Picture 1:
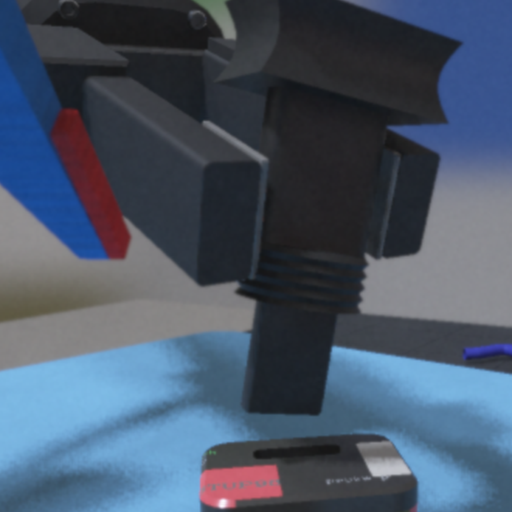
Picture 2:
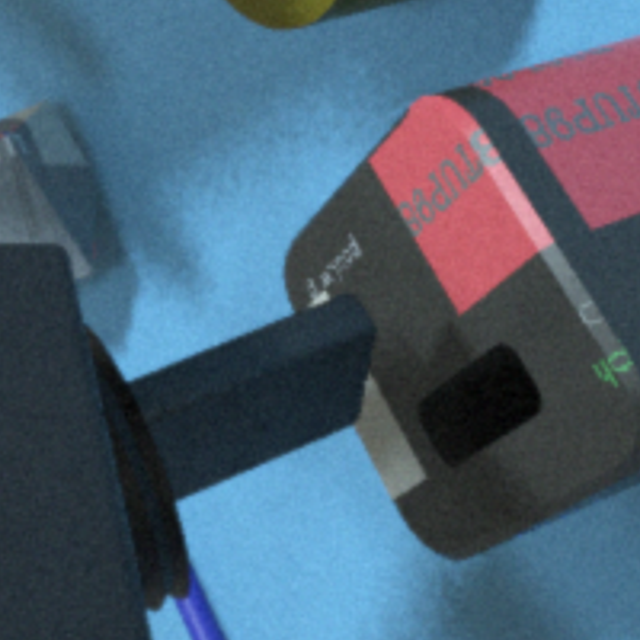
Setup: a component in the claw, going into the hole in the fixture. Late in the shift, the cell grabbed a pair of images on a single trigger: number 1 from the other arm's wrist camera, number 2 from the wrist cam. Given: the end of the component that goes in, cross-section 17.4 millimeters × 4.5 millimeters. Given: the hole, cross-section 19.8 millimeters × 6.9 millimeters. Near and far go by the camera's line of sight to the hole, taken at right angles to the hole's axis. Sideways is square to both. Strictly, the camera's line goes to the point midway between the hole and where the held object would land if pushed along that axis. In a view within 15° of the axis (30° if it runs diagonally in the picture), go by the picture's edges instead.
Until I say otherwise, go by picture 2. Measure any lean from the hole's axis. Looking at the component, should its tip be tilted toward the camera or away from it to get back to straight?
away
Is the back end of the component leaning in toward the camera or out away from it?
away
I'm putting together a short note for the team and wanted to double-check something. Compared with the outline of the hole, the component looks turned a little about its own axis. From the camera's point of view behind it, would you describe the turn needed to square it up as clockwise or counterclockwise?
Clockwise
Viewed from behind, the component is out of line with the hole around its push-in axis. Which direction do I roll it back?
Clockwise
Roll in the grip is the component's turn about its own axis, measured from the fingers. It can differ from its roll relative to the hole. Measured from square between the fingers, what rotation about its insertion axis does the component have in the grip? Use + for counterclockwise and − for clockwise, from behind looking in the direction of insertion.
-12°
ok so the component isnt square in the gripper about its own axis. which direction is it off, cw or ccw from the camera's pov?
cw
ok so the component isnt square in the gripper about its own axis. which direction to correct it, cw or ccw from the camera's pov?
ccw
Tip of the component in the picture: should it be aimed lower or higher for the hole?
lower
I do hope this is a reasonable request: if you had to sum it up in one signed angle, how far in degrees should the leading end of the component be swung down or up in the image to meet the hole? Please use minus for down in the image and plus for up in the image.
-2°
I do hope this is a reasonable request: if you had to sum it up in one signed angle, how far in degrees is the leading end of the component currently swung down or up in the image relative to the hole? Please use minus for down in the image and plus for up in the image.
+2°
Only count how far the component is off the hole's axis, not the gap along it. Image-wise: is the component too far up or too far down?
Too far up
